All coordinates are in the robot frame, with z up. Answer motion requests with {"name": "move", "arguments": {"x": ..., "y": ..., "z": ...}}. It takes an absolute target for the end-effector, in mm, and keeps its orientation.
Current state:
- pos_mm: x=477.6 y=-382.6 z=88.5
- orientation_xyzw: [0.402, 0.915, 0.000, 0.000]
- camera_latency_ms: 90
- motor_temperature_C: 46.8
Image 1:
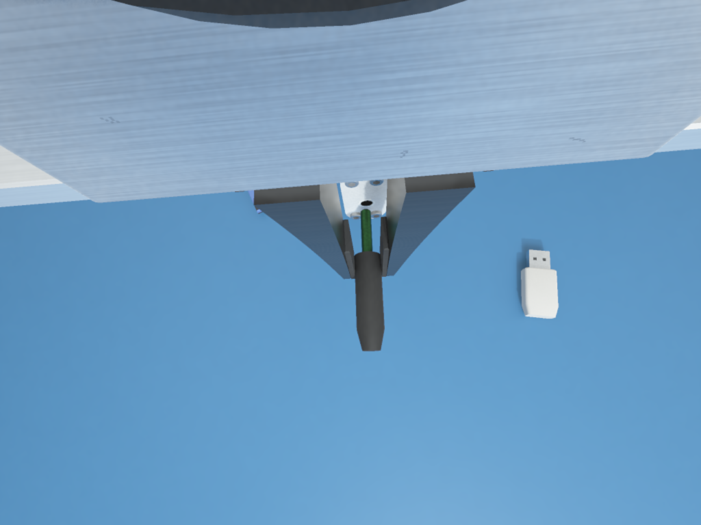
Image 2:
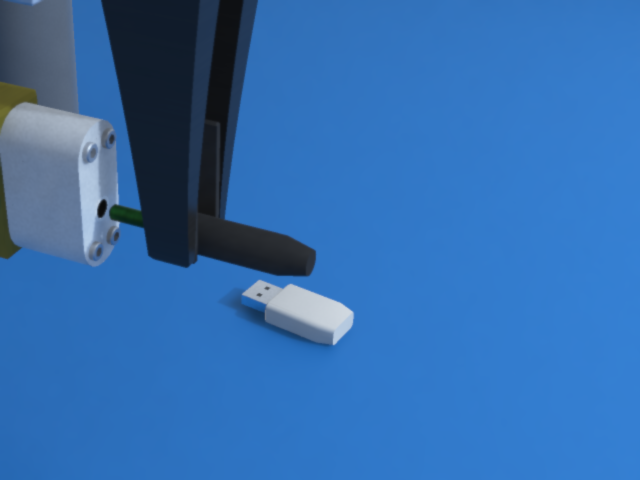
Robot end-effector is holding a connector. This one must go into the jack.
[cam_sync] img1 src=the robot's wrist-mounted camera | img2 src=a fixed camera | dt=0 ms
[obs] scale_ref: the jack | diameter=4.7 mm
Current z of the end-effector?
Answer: 88.5 mm
